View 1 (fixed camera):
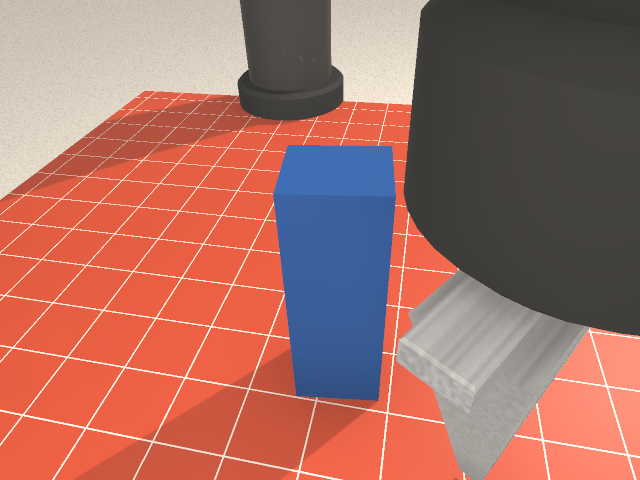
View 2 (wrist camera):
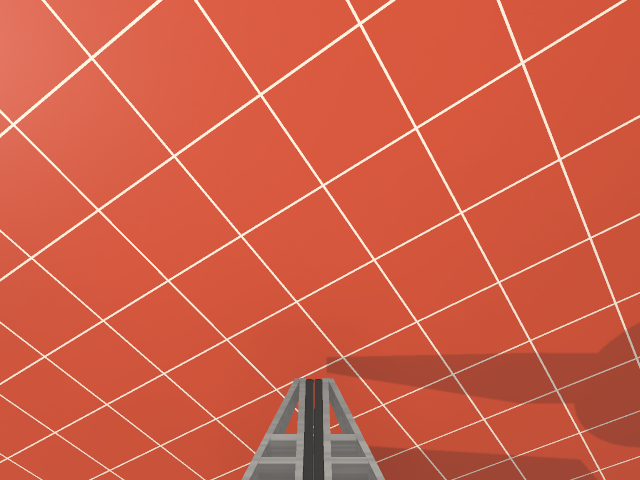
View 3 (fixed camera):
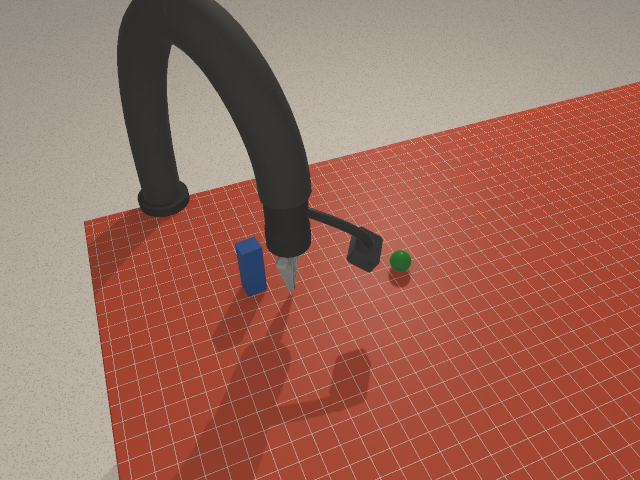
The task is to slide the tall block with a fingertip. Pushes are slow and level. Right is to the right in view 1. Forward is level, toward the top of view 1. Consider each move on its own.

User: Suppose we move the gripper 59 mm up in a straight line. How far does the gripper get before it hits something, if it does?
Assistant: All the way

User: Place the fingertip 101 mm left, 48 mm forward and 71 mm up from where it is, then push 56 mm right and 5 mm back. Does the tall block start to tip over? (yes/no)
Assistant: yes

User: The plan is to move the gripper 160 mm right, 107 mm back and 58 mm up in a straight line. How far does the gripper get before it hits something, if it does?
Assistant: All the way

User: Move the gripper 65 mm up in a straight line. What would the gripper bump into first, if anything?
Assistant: Nothing
